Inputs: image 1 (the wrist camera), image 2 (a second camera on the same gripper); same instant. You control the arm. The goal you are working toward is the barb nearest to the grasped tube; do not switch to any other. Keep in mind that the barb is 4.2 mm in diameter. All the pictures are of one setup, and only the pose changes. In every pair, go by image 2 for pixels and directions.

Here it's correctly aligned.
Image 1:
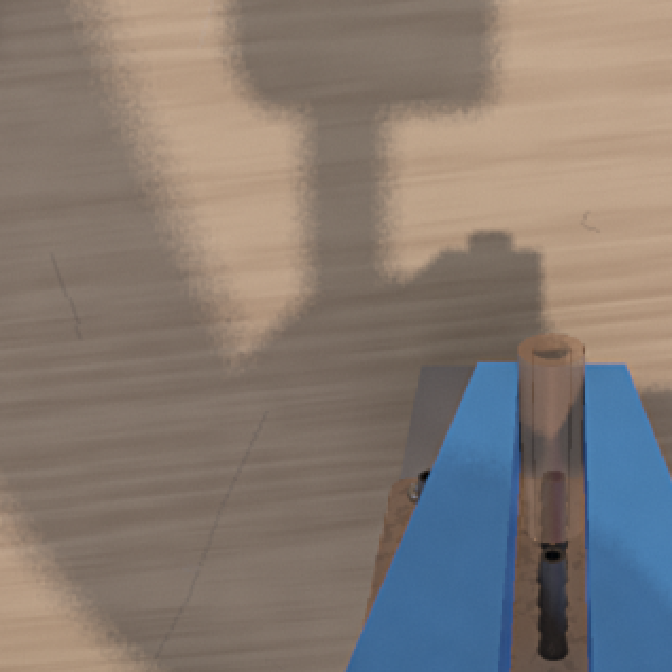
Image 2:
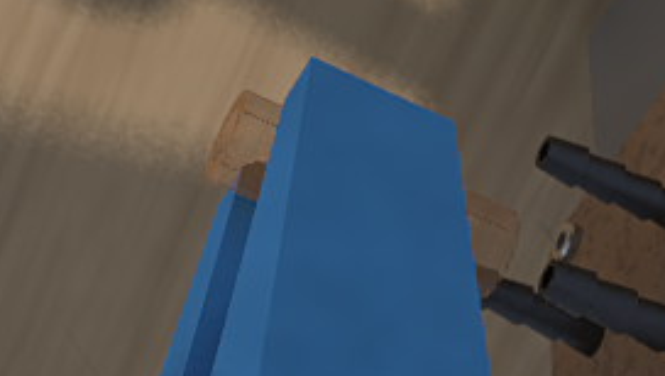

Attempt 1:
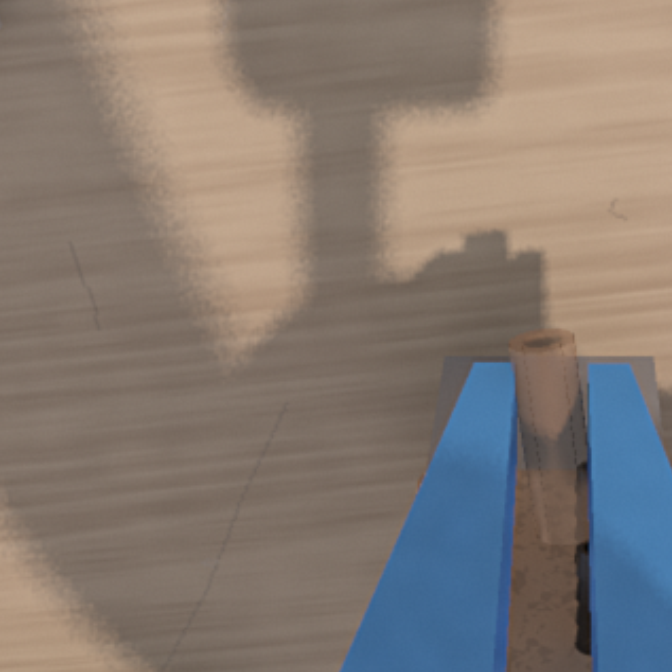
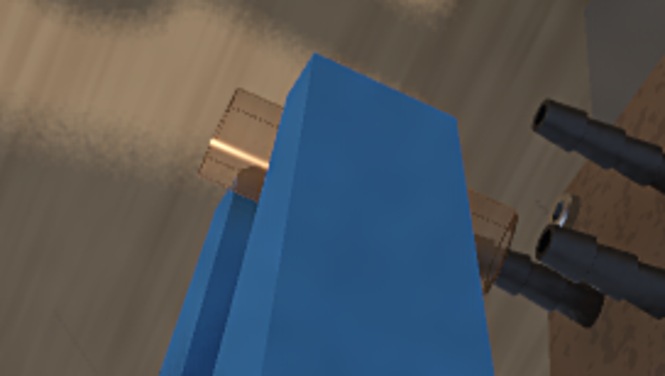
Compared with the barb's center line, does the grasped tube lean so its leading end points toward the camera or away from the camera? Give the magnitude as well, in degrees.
11 deg toward

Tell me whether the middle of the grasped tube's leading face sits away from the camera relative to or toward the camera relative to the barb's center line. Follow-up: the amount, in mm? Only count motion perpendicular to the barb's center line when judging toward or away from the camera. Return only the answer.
1.9 mm away

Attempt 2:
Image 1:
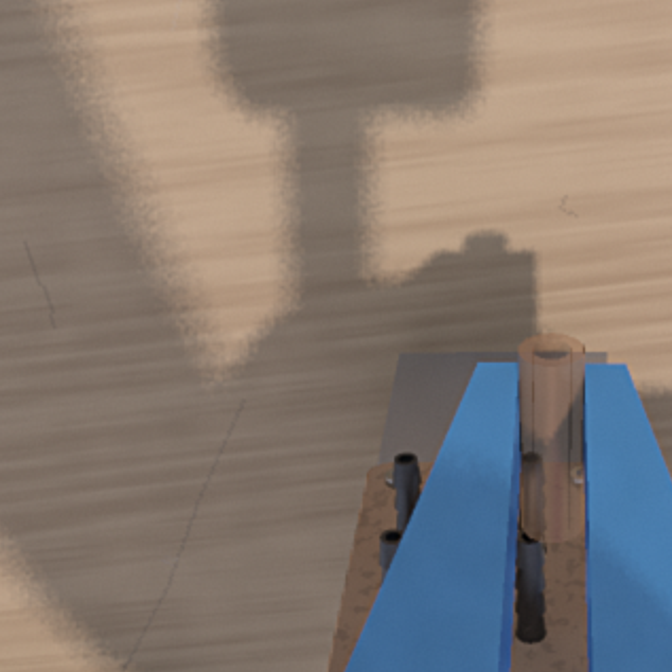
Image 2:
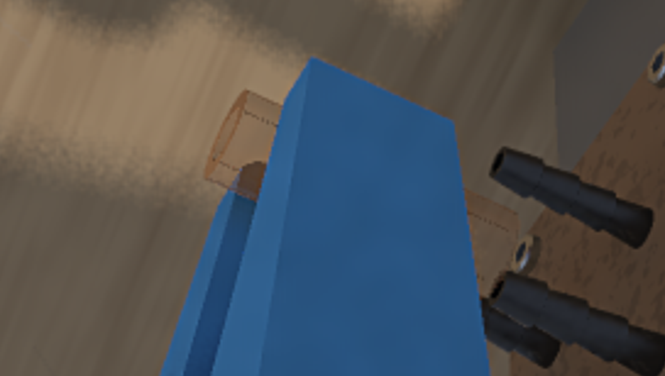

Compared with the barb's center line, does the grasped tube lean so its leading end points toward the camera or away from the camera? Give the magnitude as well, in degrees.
0 deg

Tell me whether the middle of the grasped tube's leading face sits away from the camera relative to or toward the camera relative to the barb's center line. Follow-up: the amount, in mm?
1.6 mm toward
